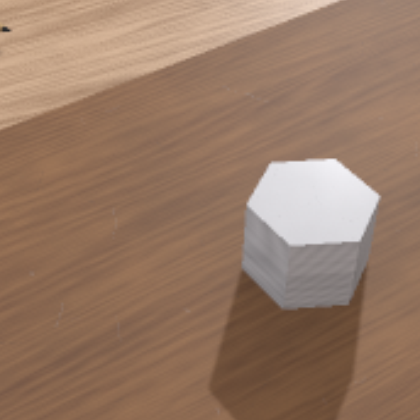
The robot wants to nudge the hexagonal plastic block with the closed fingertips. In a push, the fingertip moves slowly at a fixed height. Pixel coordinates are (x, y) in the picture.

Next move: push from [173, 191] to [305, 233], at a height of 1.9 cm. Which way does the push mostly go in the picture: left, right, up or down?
right

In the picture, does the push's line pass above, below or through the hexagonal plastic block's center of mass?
Through it

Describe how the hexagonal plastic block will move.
It slides along with almost no turn.
